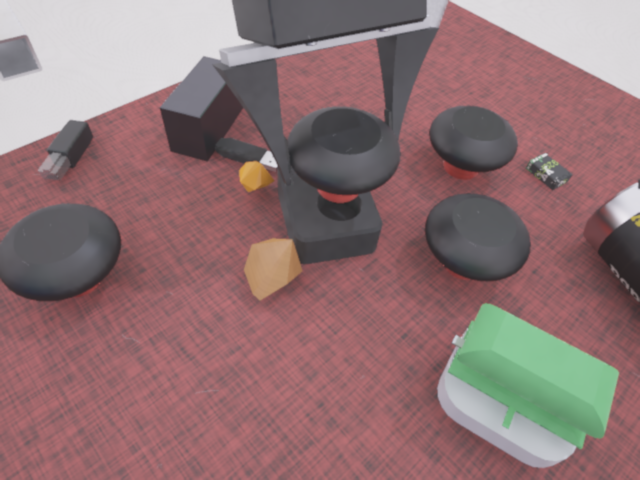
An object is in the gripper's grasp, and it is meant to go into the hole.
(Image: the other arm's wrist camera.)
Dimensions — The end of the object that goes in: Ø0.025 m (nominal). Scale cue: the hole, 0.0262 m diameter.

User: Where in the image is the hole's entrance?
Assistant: (339, 203)
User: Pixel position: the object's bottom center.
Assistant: (338, 186)
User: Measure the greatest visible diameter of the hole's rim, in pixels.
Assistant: 46
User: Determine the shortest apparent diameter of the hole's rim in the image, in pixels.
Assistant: 34
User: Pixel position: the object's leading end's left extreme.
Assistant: (316, 183)
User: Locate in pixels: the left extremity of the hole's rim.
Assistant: (316, 200)
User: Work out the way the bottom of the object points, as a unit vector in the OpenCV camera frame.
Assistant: [-0.06, 0.60, 0.80]
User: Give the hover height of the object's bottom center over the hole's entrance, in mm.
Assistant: 16.3
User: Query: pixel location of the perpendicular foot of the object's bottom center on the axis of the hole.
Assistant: (342, 183)
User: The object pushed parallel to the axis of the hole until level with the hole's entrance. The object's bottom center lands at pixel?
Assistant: (335, 205)
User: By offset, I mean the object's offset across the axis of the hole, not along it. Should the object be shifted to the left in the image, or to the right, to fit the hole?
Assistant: It should be shifted to the right.
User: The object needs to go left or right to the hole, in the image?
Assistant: Right
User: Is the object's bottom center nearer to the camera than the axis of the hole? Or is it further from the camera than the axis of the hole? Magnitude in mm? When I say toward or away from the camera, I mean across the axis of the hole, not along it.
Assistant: 2.4 mm nearer
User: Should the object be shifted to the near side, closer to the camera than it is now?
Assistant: No
